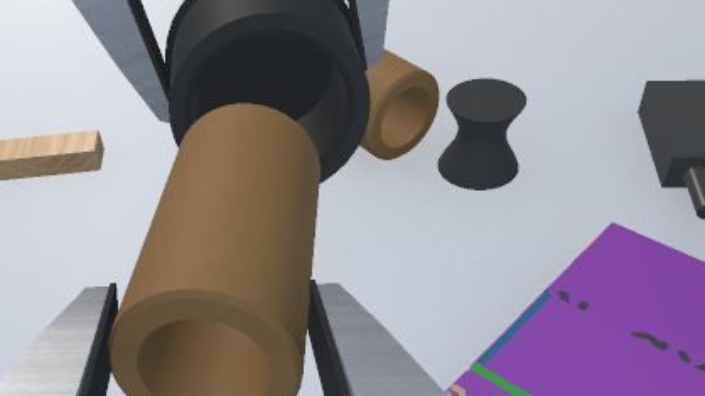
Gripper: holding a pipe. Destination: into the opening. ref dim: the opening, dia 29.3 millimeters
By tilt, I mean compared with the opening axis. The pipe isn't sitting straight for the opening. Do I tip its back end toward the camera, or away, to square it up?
Away
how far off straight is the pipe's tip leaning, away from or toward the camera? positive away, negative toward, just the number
+2°
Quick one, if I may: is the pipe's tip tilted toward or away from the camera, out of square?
Away
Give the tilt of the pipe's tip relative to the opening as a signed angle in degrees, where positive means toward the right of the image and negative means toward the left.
+9°
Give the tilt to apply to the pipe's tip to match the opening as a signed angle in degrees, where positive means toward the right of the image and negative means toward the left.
-9°
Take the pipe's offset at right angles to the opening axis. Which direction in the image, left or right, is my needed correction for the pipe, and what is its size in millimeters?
Right, 5.1 mm
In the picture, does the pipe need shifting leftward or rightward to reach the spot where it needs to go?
It needs shifting rightward.
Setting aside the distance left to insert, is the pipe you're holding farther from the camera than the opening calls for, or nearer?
Farther
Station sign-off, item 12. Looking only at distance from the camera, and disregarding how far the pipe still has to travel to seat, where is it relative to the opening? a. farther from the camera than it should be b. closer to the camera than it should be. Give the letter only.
a
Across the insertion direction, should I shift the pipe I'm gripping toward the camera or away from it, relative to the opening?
I should shift it toward the camera.
